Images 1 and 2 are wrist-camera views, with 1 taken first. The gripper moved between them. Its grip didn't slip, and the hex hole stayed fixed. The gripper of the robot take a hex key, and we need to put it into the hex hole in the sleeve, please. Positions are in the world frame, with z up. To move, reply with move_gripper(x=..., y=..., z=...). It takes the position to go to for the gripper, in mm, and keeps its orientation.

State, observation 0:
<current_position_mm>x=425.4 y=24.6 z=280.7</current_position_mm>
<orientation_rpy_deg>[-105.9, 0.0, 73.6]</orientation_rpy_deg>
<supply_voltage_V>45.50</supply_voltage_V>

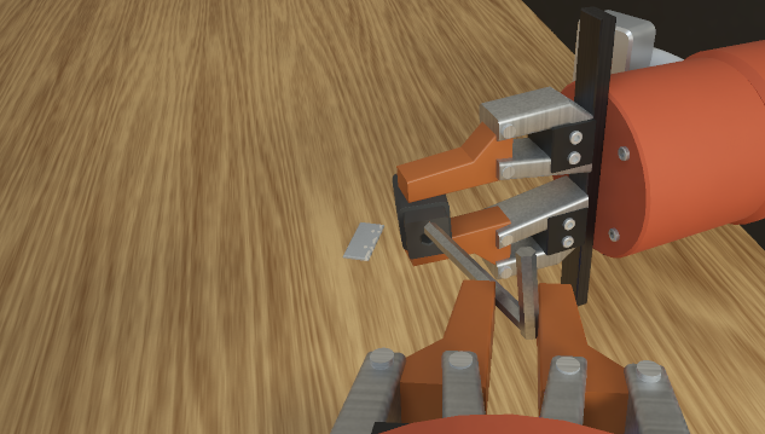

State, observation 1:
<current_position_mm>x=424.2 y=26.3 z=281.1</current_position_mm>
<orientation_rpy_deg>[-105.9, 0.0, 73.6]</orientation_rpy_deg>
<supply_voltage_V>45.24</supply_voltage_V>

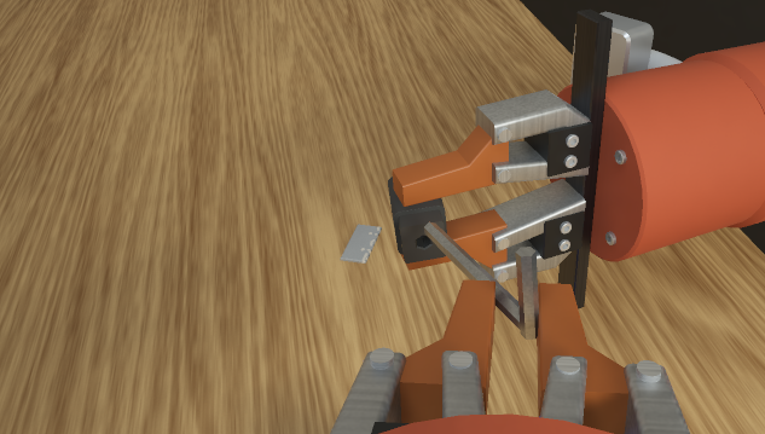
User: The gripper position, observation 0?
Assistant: x=425.4 y=24.6 z=280.7
